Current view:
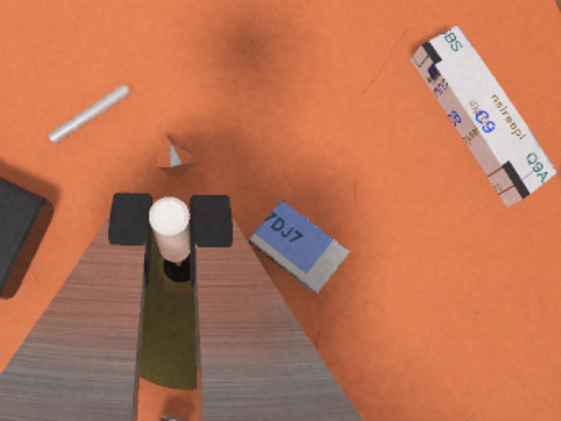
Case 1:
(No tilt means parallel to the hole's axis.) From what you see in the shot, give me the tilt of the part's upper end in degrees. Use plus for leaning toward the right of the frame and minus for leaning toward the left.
-2°
